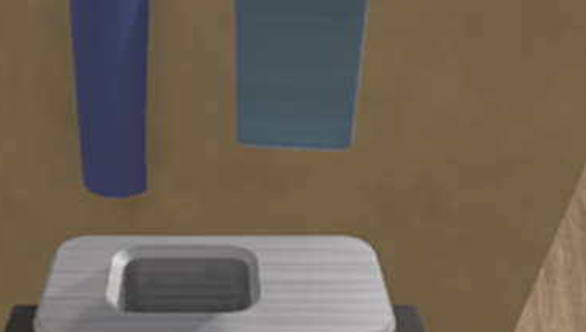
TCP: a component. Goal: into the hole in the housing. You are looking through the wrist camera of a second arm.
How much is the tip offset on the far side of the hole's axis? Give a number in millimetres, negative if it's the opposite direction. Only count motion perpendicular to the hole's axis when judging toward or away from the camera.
18.1
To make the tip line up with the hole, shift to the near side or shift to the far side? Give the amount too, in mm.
18.1 mm to the near side
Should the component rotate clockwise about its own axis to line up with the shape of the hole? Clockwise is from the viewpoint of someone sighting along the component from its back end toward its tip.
no
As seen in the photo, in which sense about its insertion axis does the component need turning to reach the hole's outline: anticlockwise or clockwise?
anticlockwise
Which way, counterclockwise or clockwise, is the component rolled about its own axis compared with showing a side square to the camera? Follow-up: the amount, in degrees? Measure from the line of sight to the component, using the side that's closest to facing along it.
3 degrees clockwise
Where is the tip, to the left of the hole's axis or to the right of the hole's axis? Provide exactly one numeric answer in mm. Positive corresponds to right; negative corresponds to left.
16.7
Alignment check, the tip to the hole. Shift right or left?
left
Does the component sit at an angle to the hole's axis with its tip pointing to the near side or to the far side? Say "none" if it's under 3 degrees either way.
far side
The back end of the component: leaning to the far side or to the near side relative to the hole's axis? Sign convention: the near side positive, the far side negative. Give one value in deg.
9
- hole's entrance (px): (184, 277)
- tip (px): (295, 127)
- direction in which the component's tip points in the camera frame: [0.03, 0.67, 0.74]
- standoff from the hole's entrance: 16.5 mm
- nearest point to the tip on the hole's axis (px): (181, 177)
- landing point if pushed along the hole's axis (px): (289, 221)
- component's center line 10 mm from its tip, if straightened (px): (299, 63)
